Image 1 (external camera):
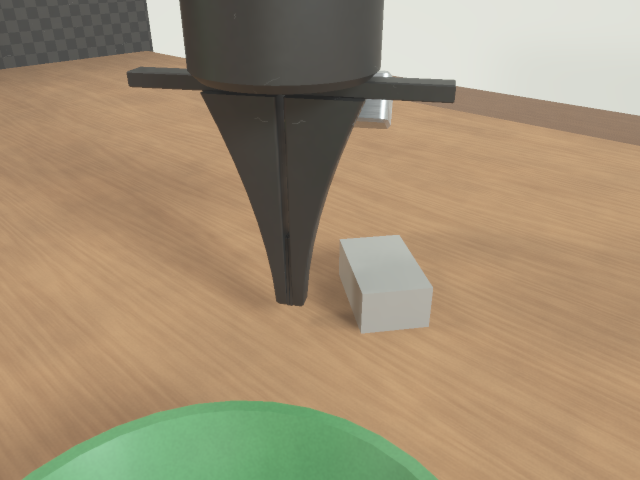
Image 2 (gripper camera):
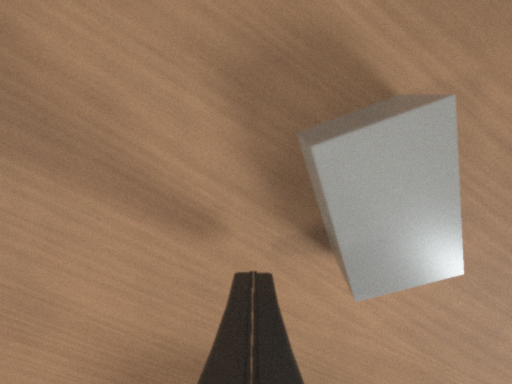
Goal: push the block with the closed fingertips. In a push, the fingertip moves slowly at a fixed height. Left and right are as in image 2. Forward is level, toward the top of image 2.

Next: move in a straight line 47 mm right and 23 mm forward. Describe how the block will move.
It slides, and turns counterclockwise by about 45° (seen from above).

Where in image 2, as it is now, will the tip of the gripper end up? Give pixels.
[408, 220]
